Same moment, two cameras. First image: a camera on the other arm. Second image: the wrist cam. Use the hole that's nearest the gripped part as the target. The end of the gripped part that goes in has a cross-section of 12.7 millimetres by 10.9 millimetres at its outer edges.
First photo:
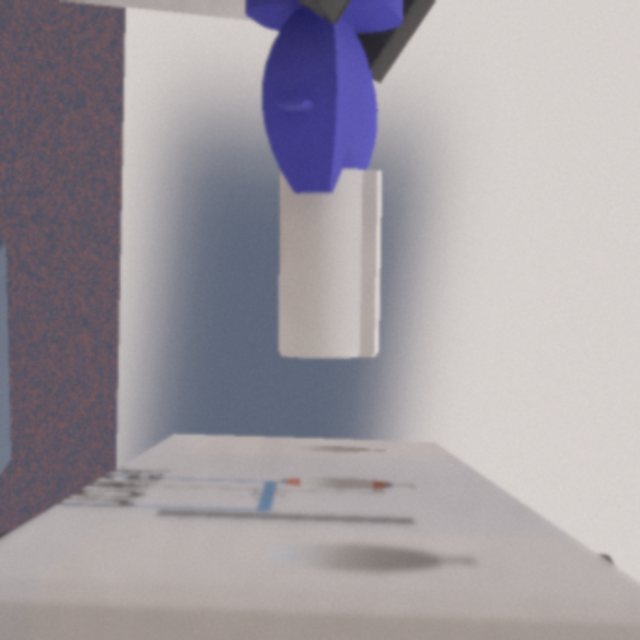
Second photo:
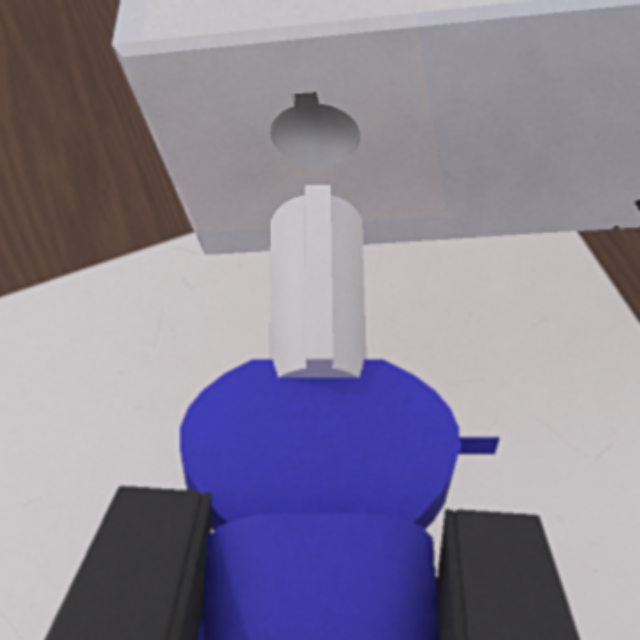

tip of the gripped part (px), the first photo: (321, 355)
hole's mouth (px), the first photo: (329, 448)
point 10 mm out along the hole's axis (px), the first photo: (332, 372)
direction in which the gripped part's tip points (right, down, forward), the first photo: [0.00, 0.99, 0.15]
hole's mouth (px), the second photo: (315, 135)
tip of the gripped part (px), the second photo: (316, 221)
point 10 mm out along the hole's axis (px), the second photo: (309, 200)
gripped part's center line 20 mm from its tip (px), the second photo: (317, 366)
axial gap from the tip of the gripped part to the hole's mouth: 12 mm
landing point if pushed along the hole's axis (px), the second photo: (323, 143)
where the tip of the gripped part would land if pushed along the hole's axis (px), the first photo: (318, 448)
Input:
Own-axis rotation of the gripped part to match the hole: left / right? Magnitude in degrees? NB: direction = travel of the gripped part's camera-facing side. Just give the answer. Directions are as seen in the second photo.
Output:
12° left
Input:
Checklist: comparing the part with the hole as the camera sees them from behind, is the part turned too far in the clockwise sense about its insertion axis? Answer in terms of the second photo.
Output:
Yes
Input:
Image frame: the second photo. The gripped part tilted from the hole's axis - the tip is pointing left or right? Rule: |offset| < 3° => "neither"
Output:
left
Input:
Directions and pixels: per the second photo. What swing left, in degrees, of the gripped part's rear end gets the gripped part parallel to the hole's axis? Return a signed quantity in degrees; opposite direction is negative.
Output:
4
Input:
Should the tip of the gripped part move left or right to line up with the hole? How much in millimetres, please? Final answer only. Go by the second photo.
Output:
1 mm left
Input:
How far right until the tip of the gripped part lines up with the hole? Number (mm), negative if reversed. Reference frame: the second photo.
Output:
-1
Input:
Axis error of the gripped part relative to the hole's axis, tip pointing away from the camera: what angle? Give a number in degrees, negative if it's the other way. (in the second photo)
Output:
0
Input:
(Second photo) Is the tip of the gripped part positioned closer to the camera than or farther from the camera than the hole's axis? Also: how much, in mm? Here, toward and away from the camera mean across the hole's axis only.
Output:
1 mm farther
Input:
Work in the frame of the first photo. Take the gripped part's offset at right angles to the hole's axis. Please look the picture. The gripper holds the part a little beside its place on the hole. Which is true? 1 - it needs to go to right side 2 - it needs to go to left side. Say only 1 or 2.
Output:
1
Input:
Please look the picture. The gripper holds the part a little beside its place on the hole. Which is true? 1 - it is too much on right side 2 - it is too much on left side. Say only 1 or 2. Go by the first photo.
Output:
2
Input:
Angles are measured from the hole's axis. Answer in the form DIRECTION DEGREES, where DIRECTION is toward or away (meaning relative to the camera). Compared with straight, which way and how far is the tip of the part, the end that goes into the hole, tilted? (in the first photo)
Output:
away 4
